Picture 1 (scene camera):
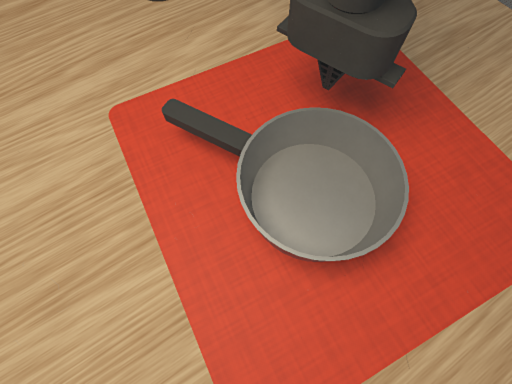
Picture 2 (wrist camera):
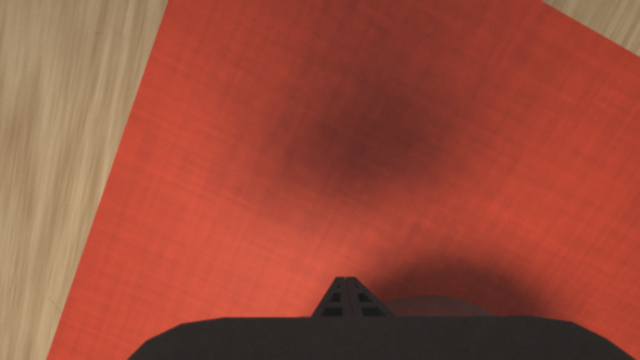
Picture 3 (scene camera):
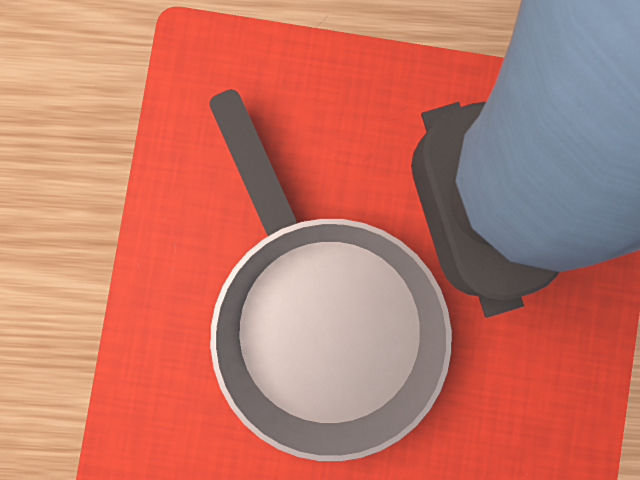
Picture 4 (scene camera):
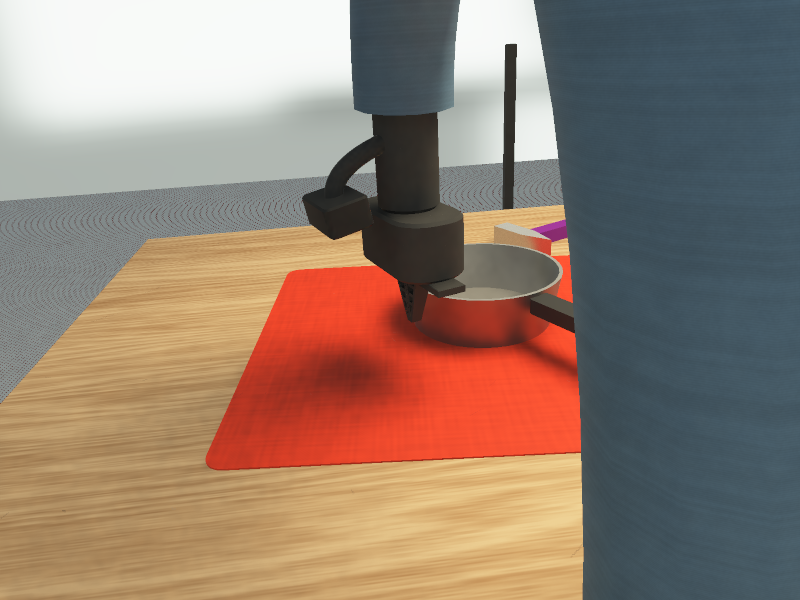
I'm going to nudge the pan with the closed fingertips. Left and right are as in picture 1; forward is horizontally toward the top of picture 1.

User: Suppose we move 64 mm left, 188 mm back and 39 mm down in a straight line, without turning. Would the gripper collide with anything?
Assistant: Yes.
